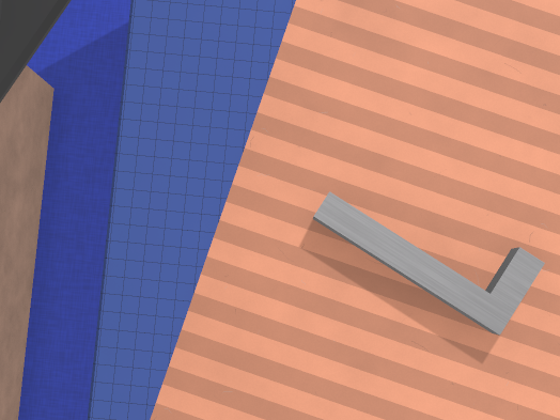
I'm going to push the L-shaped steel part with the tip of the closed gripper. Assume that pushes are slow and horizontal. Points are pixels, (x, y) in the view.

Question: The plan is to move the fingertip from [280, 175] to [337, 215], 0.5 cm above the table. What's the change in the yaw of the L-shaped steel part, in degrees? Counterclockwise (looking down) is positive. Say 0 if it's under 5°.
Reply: 0
